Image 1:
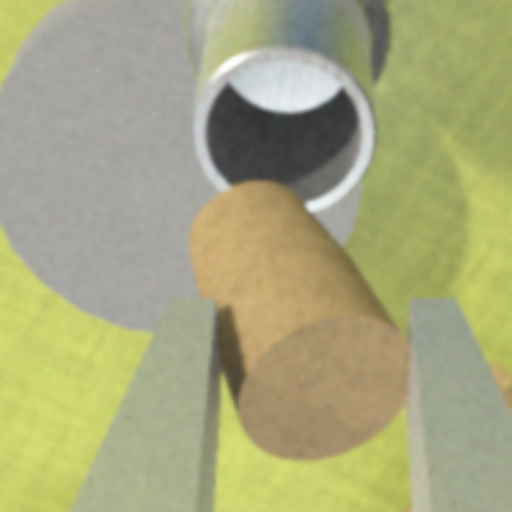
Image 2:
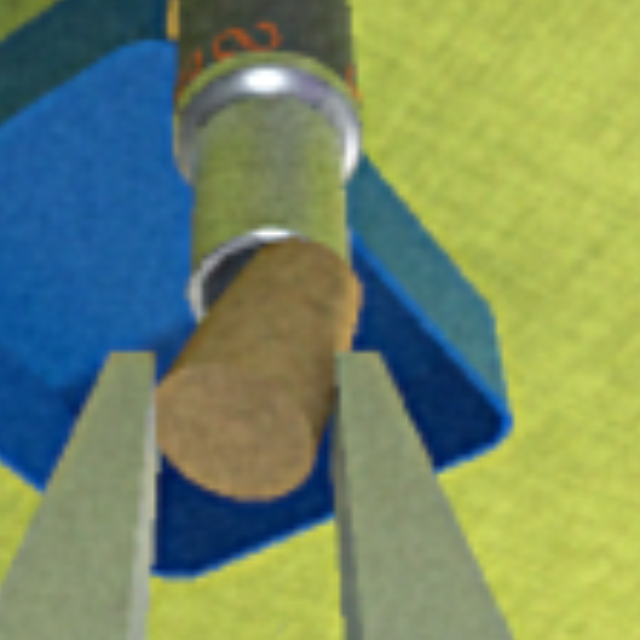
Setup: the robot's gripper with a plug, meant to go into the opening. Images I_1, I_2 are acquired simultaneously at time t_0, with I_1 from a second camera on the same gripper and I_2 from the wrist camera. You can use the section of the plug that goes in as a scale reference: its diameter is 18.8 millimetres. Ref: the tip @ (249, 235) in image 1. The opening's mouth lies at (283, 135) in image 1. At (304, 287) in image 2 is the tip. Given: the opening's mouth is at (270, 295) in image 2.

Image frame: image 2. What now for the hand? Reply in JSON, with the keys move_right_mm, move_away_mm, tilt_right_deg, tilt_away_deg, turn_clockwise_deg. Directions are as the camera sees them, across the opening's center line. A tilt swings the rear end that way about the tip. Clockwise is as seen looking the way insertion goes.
{"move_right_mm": -4.6, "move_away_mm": 9.2, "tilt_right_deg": 18, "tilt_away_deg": 8, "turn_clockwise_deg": 0}
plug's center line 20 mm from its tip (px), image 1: (299, 333)
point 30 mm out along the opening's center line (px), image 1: (279, 253)
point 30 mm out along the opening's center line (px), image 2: (273, 461)
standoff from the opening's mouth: 8.4 mm
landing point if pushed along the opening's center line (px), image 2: (302, 244)
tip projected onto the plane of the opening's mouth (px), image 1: (251, 203)
